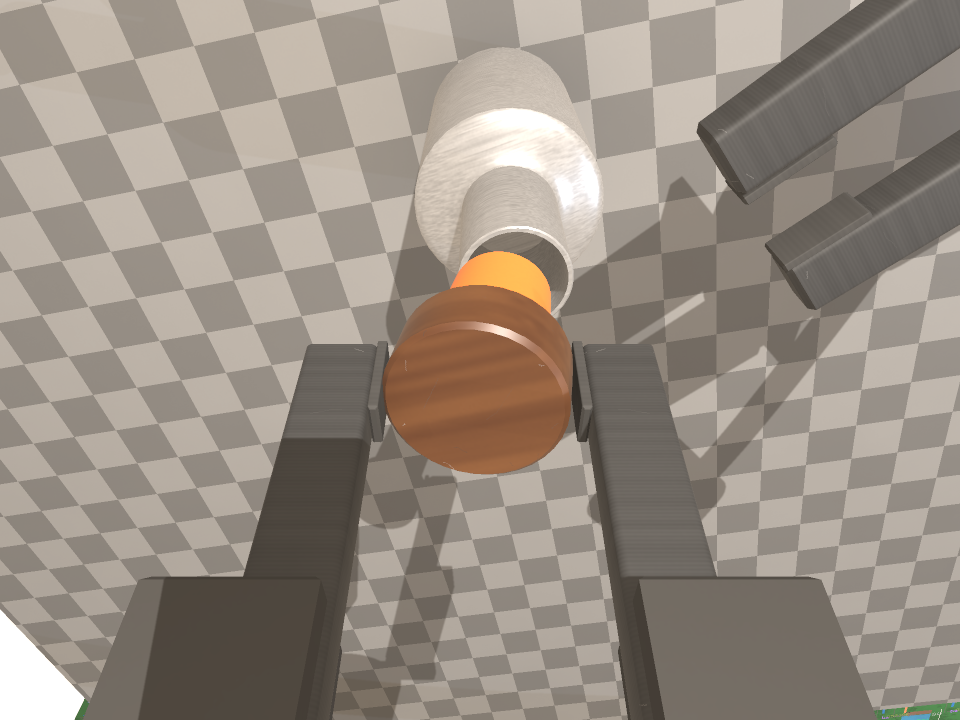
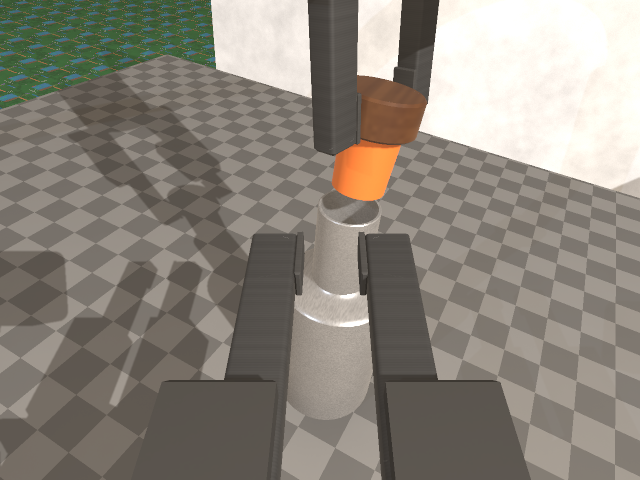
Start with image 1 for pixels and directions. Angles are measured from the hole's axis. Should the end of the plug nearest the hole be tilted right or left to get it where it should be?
left
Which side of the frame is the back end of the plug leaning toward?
Left
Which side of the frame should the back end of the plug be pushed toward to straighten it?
Right
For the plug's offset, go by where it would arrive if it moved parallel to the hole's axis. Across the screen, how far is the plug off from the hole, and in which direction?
4 mm to the left
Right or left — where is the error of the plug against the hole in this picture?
Left
